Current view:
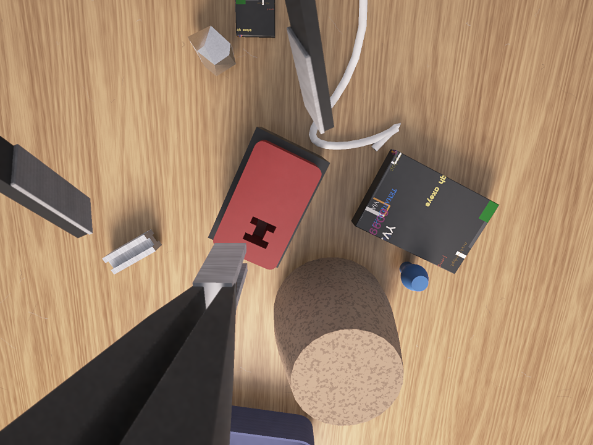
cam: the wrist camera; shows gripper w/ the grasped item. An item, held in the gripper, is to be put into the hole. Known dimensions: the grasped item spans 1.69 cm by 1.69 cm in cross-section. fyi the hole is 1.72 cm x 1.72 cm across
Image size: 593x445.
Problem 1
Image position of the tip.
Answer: (231, 257)

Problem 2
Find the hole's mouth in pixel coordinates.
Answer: (259, 232)

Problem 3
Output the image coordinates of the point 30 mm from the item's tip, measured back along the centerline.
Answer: (219, 284)

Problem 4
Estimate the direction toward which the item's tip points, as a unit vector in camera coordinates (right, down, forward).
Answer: [0.01, -0.34, 0.94]

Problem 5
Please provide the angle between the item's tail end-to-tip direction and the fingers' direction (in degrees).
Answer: 5.3°

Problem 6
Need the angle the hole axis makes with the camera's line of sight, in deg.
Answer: 17.2°

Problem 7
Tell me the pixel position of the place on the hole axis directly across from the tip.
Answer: (254, 256)

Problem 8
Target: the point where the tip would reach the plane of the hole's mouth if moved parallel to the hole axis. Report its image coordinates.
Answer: (240, 233)

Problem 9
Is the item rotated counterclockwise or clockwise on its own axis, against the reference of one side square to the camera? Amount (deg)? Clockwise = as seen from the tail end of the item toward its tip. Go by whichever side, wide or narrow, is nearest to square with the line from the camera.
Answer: Counterclockwise, 23.5°

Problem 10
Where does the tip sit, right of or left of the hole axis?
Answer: Left

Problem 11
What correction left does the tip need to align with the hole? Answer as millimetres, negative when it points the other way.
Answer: -11.8

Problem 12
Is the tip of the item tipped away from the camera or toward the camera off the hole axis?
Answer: Toward

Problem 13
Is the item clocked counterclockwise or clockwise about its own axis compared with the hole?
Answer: Counterclockwise

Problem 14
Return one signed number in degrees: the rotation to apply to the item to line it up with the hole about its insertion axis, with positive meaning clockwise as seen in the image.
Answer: 25.8

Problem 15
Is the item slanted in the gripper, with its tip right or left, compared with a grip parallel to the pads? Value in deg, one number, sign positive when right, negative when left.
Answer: 0.5

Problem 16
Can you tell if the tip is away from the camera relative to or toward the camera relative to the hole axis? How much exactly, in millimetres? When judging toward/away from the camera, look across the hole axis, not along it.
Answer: Away, 4.2 mm

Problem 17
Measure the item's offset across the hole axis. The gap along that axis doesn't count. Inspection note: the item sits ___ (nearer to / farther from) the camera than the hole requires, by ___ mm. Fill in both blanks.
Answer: Farther from, 4.2 mm
